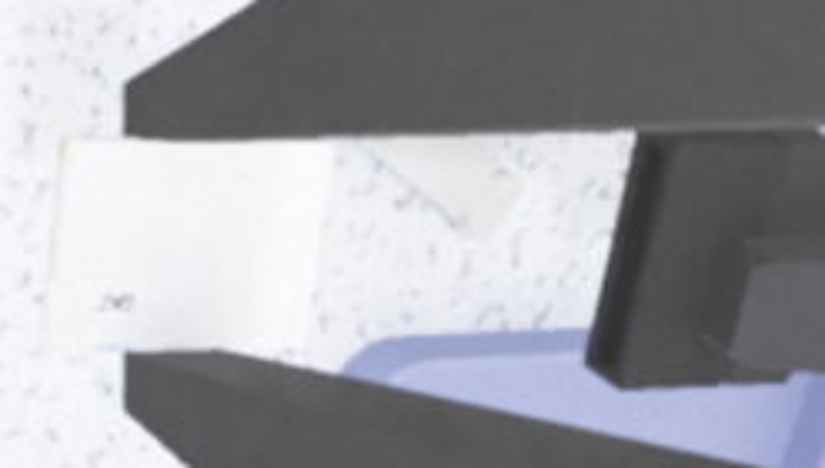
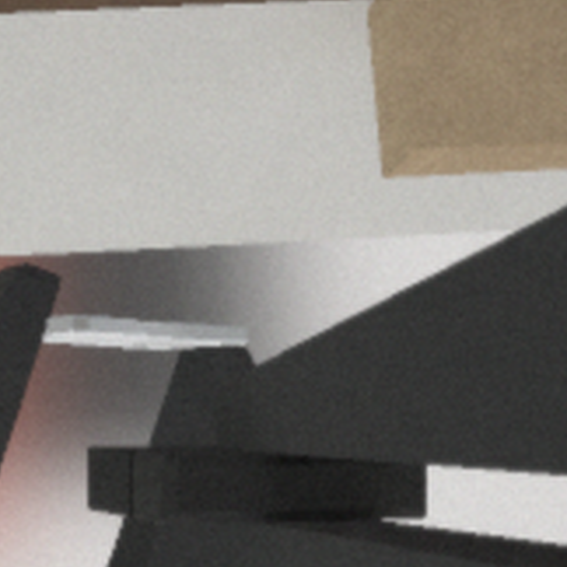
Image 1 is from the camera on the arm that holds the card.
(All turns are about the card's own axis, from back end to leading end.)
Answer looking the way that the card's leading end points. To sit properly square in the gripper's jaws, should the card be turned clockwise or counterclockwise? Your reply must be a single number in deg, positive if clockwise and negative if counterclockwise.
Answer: -16
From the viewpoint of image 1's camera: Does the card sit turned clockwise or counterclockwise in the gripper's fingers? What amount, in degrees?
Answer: clockwise, 16 degrees
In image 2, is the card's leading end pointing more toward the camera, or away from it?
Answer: toward
